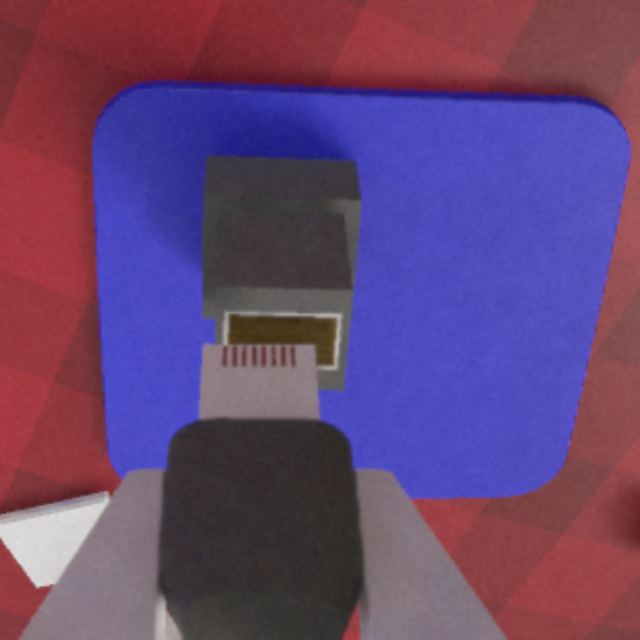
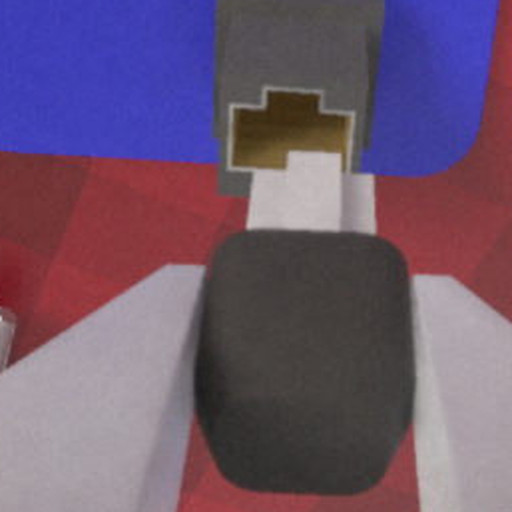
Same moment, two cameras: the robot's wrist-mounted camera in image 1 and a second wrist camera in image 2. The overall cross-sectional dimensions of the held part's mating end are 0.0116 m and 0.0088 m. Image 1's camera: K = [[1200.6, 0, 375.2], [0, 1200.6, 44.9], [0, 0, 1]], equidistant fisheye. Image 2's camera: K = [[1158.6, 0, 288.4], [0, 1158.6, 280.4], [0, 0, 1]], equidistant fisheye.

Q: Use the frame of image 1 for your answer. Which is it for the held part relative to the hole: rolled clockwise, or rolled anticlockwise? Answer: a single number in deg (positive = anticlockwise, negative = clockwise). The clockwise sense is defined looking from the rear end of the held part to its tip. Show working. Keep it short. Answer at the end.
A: Across its tip, its midline runs from [204, 367] to [314, 367]
Matched to the hole, that would run from [204, 365] to [314, 368]
So it's rolled about 2° anticlockwise
So: 2
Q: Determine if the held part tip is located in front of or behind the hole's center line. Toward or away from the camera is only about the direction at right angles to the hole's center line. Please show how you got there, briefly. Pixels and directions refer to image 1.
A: Image 1: tip at [259, 367], hole at [281, 340]
Image 2: tip at [312, 199], hole at [290, 141]
Let g be the gap along the axis, d the offset away from image 1's camera, and s the offset to the right in image 1
s ≈ -2.5 mm
In image 1 it looks 2.8 mm out along the axis: 0.61 g + 0.79 d + 0.01 s = 2.8
In image 2 it looks 5.6 mm out along the axis: 0.48 g - 0.88 d + 0.05 s = 5.6
Solving: g = 7.7 mm, d = -2.3 mm
So: In front
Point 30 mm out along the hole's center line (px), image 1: [288, 535]
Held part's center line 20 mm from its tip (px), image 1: [260, 501]
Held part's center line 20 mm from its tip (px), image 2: [307, 322]
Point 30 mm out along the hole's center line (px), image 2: [276, 315]
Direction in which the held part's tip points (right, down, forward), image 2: [0.04, -0.58, 0.81]
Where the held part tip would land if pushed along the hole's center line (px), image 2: [314, 161]
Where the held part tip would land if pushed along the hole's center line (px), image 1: [258, 324]
